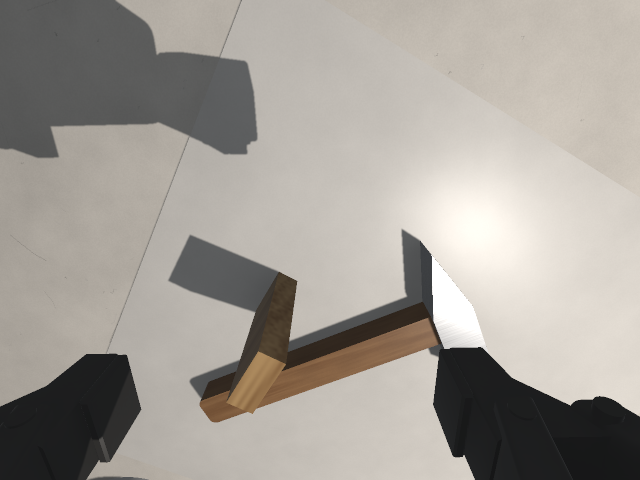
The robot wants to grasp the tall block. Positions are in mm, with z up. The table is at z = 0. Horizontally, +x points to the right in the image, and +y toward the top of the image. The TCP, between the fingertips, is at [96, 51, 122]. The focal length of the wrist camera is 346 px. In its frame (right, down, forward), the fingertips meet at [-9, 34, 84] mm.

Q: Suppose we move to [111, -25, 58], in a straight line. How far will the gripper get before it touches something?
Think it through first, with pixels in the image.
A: Path of the gripper's tip: [284, 379] to [333, 407]
Height above the table: 122 mm to 58 mm
After 76 mm, a finger hits the tall block at [240, 390].
Answer: About 76 mm
